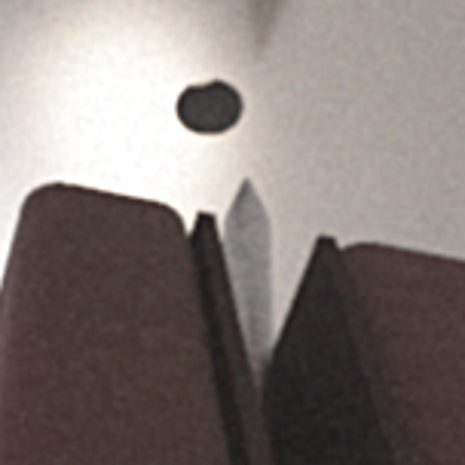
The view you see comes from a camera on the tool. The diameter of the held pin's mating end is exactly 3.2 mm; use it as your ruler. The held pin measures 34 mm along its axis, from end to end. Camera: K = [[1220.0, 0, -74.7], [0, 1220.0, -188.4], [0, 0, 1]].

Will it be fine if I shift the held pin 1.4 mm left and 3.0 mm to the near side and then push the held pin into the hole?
Not yet. Swing the held pin's back end 9° right and 3° to the far side, pivoting on its tip. Then make that move, and guide it straight in.
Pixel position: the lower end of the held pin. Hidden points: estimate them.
(247, 179)
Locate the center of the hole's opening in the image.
(208, 107)
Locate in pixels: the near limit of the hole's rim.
(200, 79)
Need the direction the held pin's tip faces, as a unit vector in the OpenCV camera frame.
[0.23, -0.35, 0.91]
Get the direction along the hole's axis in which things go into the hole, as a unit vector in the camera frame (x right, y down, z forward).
[0.06, -0.36, 0.93]
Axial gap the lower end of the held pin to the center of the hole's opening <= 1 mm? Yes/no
no
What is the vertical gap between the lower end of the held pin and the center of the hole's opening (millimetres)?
5.4 mm
